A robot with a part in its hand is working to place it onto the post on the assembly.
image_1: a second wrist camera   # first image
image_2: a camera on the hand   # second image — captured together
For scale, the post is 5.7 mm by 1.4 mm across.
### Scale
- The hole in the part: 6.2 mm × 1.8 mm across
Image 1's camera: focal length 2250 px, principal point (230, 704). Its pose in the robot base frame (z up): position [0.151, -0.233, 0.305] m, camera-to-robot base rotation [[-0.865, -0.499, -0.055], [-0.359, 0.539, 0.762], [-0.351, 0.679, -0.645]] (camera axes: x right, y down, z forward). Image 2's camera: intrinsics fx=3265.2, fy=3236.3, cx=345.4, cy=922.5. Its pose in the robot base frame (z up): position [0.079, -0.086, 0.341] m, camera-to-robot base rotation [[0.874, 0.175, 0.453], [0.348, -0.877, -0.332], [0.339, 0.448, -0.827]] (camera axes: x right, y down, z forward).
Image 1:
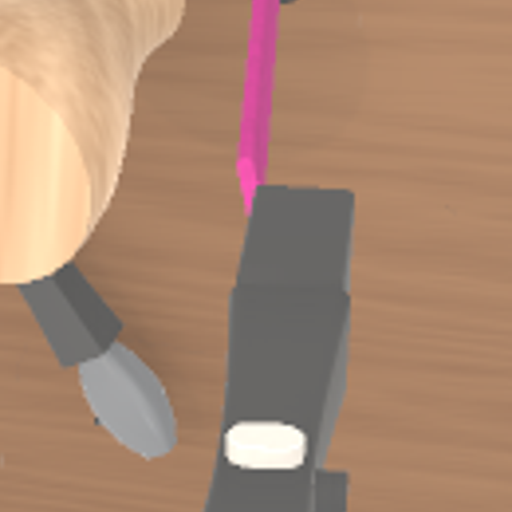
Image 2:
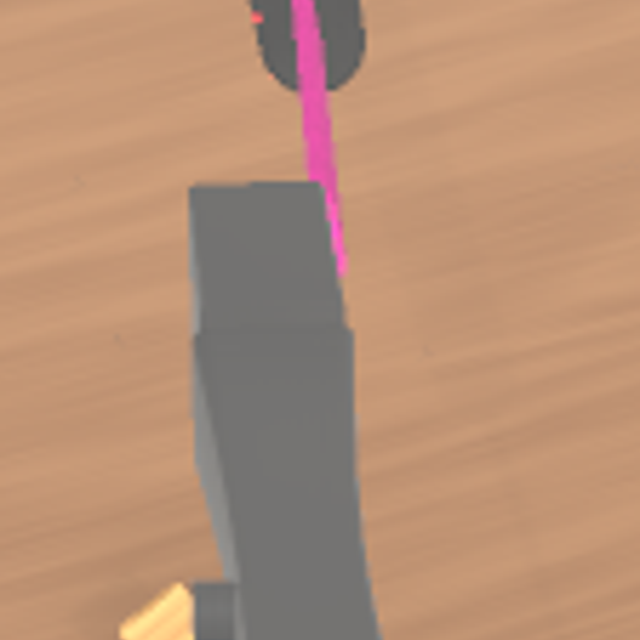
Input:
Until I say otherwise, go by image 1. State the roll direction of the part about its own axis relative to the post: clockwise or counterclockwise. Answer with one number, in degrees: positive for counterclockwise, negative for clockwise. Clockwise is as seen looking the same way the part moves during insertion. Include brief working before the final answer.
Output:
Across its leading end, its midline runs from (252, 255) to (351, 261)
Matched to the post, that would run from (253, 264) to (350, 251)
So it's rolled about 12° clockwise
So: -12

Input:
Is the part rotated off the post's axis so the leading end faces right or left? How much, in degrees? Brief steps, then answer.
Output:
Leading end at (301, 258)
30 mm back along its center line: (272, 445)
If it were straight, that would be at (289, 488)
The difference has a component of 21.0 px left
At about 14.44 px/mm, that's 21.0 / 14.44 = 1.5 mm
Its back end leans asin(1.5 / 30) = 3° that way, so its leading end points right
So: right, 3°

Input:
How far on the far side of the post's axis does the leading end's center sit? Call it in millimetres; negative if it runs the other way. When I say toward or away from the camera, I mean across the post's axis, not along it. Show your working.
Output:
Image 1: leading end at (301, 258), post at (250, 189)
Image 2: leading end at (256, 275), post at (328, 235)
Let g be the gap along the axis, d the offset away from image 1's camera, and s the offset to the right in image 1
s ≈ 4.5 mm
In image 1 it looks 5.0 mm out along the axis: 0.5 g + 0.87 d - 0.02 s = 5.0
In image 2 it looks 1.9 mm out along the axis: 0.35 g - 0.93 d - 0.12 s = 1.9
Solving: g = 8.9 mm, d = 0.7 mm
So: 0.7

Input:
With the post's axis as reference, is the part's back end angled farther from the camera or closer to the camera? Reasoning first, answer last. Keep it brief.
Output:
Leading end at (301, 258)
30 mm back along its center line: (272, 445)
If it were straight, that would be at (289, 488)
The difference has a component of 39.5 px closer to the camera
At about 11.62 px/mm, that's 39.5 / 11.62 = 3.4 mm
Its back end leans asin(3.4 / 30) = 7° that way, so its leading end points farther from the camera
So: closer

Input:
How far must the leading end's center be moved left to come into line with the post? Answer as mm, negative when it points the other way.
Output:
4.5
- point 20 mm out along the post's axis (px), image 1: (238, 324)
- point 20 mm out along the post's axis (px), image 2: (340, 360)
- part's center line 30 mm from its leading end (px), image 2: (293, 546)
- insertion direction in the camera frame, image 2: [-0.04, -0.53, 0.84]
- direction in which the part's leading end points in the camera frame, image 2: [-0.08, -0.63, 0.78]
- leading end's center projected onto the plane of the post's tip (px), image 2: (254, 222)
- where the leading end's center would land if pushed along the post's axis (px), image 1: (304, 200)

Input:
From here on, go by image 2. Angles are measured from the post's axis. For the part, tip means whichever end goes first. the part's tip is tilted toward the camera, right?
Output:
yes

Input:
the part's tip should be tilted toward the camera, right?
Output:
no
